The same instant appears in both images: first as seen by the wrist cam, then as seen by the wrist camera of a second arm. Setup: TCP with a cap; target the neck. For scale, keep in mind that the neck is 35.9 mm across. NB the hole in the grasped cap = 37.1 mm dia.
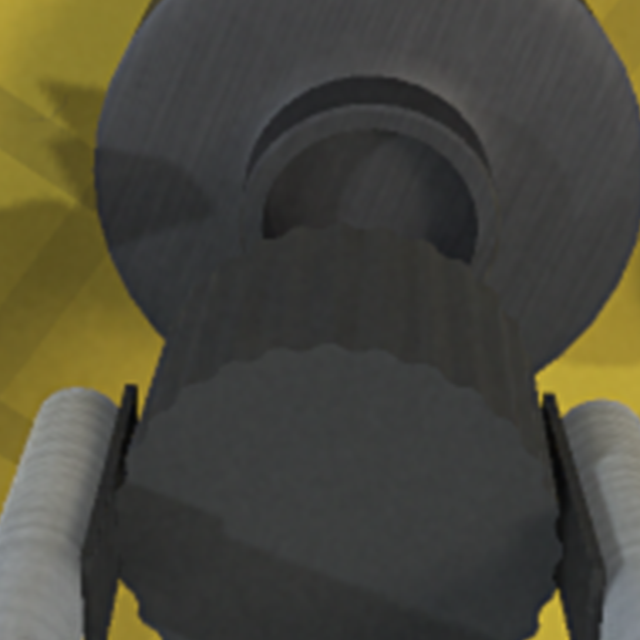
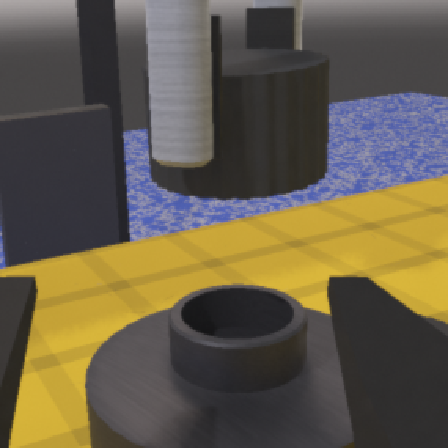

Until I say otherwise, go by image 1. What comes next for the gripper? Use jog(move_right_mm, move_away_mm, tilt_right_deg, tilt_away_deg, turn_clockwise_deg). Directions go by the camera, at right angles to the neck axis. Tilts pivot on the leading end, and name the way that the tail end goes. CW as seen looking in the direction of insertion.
jog(3.3, -2.3, 2, 0, 0)
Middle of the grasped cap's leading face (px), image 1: (344, 396)
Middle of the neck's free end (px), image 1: (369, 229)
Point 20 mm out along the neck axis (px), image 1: (371, 298)
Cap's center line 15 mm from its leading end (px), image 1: (338, 475)
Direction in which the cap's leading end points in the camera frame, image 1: [0.09, -0.30, 0.95]
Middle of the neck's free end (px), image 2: (237, 311)
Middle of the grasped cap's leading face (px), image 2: (238, 170)
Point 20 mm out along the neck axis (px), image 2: (235, 239)
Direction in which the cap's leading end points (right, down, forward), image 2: [0.06, 0.94, 0.33]
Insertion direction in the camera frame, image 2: [0.04, 0.95, 0.30]
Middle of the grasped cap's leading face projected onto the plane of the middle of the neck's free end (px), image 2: (240, 318)
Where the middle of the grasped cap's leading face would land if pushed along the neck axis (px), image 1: (345, 245)
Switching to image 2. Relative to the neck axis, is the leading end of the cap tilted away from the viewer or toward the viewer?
Away
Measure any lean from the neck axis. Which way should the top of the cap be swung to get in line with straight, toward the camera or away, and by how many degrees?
Away from the camera, 2°
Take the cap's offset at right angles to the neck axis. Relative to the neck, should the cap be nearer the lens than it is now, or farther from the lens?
Farther
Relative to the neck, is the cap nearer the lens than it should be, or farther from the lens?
Nearer
